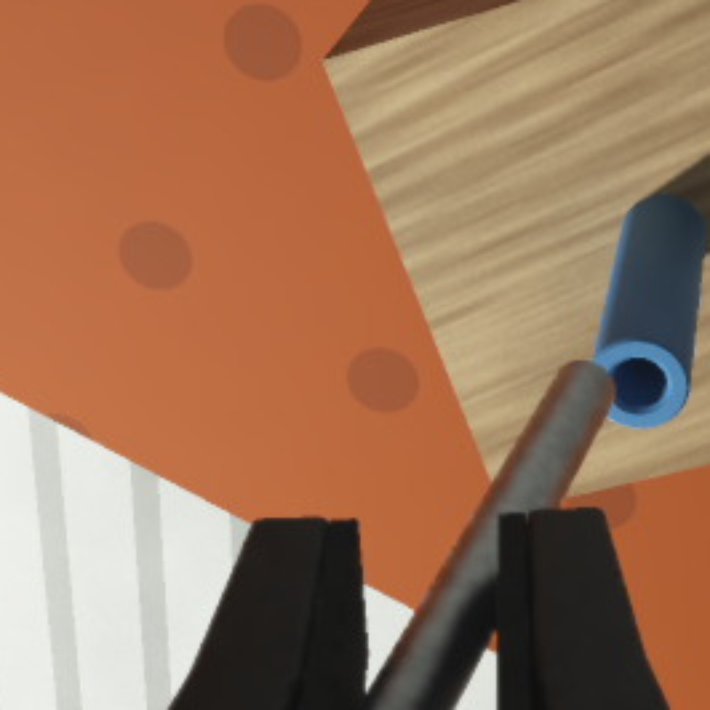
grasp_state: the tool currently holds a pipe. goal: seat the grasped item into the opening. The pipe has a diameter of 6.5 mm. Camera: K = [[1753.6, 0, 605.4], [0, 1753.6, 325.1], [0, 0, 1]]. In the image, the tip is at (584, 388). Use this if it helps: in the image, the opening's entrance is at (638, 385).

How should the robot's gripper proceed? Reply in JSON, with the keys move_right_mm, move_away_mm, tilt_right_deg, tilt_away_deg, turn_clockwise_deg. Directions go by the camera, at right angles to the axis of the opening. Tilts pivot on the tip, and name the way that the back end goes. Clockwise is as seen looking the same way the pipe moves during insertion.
{"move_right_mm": 5.9, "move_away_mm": 19.7, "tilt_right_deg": 8, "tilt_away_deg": -1, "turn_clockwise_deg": 0}

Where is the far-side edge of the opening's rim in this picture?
(633, 409)

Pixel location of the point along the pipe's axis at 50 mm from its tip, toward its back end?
(421, 683)

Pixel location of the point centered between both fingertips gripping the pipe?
(432, 583)

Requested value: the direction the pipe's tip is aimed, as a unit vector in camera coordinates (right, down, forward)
[0.24, -0.42, 0.88]

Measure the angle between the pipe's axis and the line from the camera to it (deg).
31°

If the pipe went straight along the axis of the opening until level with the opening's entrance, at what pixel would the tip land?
(618, 236)

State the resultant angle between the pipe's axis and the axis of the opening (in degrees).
9°
